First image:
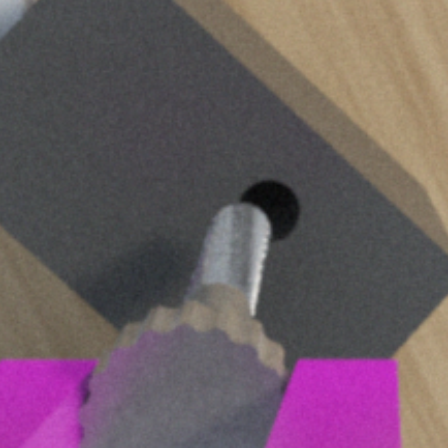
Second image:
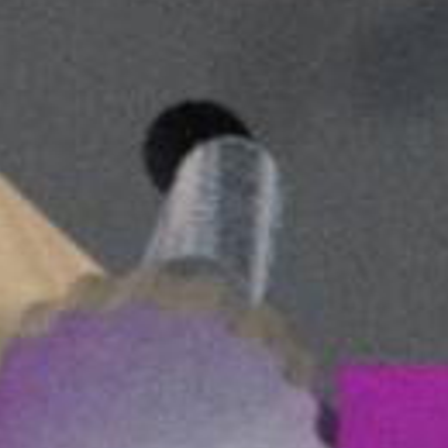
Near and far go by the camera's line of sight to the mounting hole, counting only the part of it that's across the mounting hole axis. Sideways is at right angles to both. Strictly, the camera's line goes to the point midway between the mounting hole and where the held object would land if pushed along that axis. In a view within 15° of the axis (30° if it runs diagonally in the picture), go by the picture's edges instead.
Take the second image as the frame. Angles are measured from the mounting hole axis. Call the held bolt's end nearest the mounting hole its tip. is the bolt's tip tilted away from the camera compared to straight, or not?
yes
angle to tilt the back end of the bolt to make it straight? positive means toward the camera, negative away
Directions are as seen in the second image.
-5°
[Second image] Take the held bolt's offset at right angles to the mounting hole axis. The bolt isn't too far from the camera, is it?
No, it isn't.
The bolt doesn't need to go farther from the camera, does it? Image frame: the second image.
Yes, it does.
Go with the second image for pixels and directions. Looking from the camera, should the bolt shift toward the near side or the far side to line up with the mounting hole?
Far side
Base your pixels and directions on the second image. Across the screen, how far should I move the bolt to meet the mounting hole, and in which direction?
2.3 mm to the left
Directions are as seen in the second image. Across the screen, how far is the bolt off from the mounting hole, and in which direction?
2.3 mm to the right
